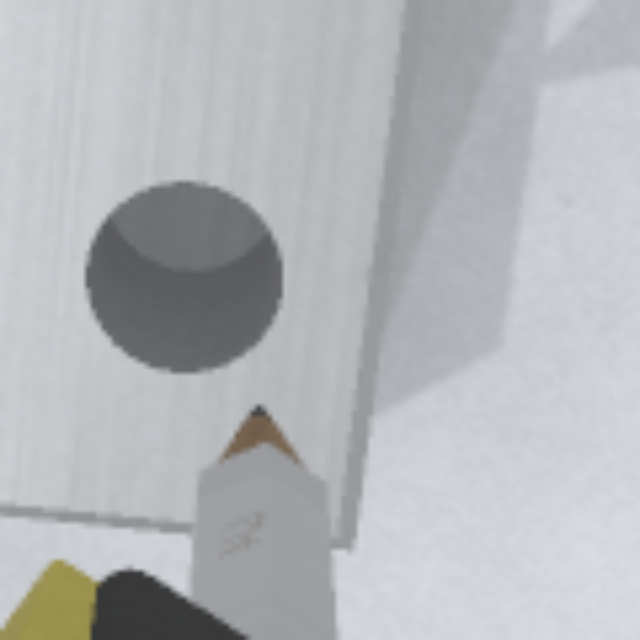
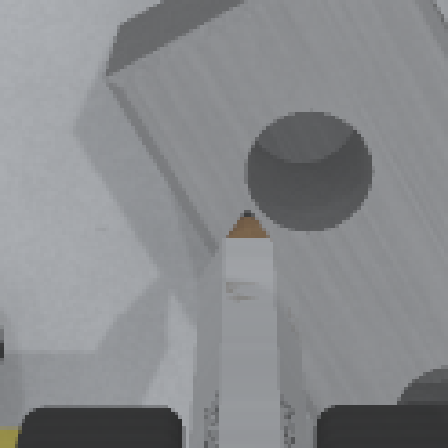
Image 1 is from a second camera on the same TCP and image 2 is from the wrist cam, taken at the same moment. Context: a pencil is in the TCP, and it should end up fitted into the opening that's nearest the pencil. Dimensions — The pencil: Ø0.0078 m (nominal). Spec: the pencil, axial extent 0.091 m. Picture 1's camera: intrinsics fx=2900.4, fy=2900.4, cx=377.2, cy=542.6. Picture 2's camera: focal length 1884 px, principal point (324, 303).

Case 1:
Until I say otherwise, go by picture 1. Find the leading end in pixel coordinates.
(258, 411)
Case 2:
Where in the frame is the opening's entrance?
(184, 278)
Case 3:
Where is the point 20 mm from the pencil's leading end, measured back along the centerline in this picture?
(259, 532)
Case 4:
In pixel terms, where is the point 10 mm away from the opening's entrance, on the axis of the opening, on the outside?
(181, 324)
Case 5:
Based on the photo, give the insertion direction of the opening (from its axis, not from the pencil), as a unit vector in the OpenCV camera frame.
[-0.04, -0.35, 0.93]
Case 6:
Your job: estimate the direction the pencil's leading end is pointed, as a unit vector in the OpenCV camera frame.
[-0.04, -0.35, 0.93]
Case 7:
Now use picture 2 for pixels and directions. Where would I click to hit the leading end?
(247, 214)
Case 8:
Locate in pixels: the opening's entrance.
(309, 172)
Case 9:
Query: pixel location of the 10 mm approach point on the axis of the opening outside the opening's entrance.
(312, 203)
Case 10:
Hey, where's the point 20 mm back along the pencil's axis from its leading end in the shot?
(248, 291)
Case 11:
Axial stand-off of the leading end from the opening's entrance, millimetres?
15 mm
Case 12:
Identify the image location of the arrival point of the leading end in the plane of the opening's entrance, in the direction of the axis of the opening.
(247, 167)
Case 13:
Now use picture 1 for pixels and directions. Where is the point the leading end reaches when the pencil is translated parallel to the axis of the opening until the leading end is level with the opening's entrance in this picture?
(258, 338)
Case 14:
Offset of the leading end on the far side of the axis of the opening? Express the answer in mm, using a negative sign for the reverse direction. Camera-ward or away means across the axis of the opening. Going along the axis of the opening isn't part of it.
4
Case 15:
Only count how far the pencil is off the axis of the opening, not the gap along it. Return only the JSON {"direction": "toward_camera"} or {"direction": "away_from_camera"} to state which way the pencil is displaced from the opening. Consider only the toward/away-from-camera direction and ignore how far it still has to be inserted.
{"direction": "away_from_camera"}
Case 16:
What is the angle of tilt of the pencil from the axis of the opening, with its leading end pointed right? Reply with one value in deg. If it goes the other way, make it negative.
0
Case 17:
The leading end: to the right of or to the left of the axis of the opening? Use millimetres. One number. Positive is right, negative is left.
5
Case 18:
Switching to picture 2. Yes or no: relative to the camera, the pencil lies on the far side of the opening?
No
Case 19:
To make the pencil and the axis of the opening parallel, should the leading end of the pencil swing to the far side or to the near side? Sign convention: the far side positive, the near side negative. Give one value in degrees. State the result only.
0
